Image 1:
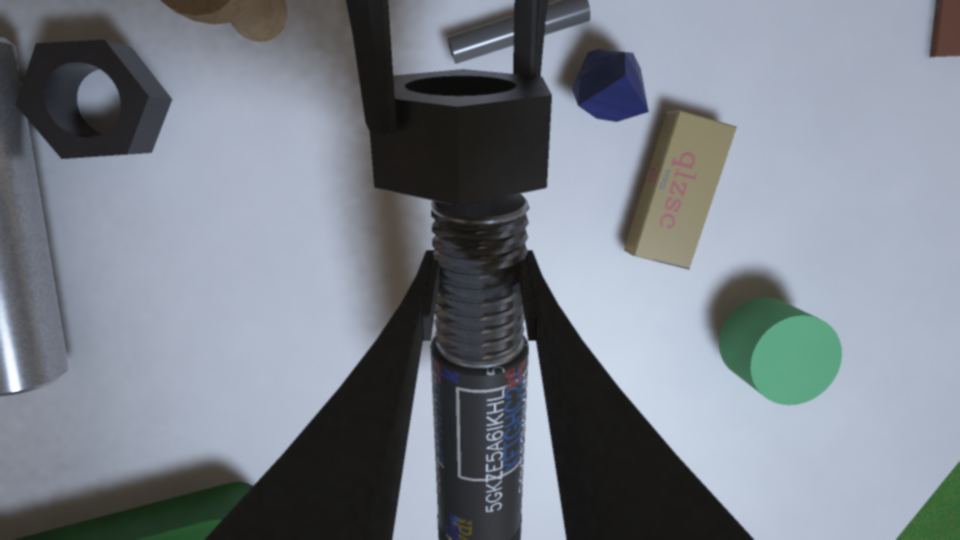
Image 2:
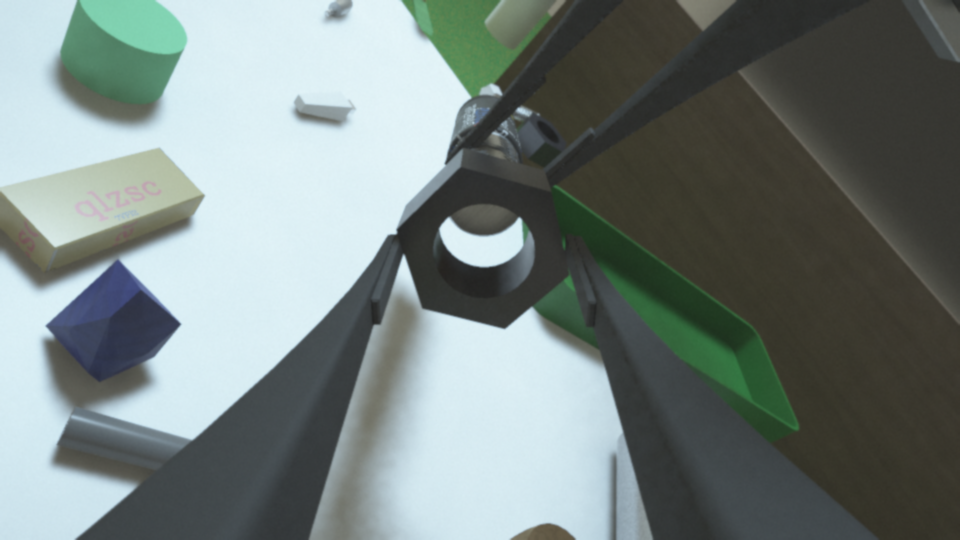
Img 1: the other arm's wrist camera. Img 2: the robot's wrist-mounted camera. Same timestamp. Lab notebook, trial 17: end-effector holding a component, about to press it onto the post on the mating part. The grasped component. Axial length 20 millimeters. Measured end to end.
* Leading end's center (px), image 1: (461, 173)
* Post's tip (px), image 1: (479, 200)
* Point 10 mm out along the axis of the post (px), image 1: (479, 158)
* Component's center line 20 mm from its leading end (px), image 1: (460, 86)
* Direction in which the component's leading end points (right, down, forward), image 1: [0.00, 0.89, 0.46]
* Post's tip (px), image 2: (483, 199)
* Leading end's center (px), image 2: (484, 225)
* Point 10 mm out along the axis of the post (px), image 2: (483, 210)
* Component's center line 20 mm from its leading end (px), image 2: (484, 252)
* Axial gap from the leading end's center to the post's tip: 5 mm
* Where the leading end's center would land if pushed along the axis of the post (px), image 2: (484, 218)
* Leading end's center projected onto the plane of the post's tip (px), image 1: (462, 194)

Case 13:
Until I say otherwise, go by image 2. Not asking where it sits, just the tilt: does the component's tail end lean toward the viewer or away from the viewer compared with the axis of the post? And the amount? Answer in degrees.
0 degrees

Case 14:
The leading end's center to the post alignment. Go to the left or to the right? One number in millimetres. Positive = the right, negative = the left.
0

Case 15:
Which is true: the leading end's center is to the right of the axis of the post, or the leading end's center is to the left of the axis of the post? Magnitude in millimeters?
0 mm

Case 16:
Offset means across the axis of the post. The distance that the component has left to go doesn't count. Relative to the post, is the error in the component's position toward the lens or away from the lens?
Away from the lens

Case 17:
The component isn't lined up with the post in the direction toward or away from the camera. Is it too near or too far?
Too far

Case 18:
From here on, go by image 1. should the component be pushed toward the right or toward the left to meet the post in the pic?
toward the right

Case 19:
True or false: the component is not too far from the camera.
False
